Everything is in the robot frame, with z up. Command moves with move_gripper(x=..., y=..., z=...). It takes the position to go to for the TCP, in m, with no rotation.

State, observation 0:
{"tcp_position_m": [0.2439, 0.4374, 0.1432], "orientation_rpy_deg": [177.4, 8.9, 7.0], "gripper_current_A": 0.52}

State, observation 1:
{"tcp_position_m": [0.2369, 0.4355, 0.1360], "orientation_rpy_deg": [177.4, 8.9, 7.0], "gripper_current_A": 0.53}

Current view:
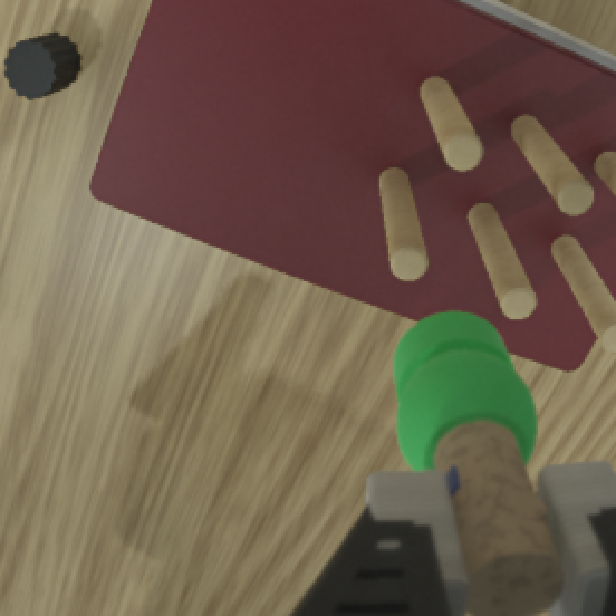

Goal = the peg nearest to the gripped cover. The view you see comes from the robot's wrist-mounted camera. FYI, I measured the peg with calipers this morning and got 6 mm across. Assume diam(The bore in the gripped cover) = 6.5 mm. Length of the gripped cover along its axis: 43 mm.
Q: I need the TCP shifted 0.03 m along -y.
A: move_gripper(x=0.2369, y=0.4055, z=0.1360)
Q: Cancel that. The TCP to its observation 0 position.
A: move_gripper(x=0.2439, y=0.4374, z=0.1432)
